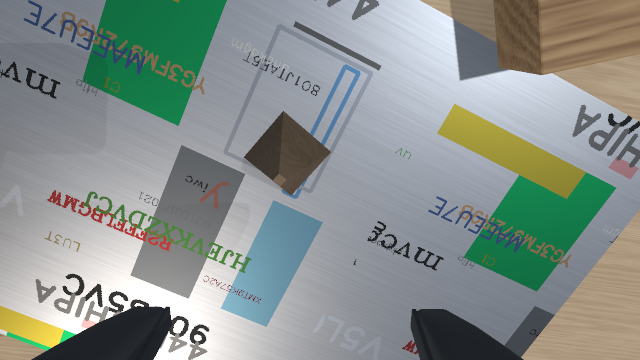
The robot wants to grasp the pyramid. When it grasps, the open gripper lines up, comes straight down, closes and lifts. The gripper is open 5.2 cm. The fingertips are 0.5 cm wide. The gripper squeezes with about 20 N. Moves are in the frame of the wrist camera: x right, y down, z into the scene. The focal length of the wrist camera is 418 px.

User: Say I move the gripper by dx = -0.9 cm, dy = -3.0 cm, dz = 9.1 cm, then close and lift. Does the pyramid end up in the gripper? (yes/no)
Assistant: no

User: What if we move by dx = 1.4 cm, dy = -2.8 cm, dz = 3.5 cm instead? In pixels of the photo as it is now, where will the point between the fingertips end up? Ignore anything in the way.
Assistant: [345, 184]

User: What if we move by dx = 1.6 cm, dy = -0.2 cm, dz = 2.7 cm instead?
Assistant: [354, 278]

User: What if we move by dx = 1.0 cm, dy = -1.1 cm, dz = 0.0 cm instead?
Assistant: [336, 265]

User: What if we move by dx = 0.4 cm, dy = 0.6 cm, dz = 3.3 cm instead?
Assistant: [313, 302]

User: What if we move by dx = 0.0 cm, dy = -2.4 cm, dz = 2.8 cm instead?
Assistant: [297, 201]

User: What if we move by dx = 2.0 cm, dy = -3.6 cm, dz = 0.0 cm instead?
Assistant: [385, 150]
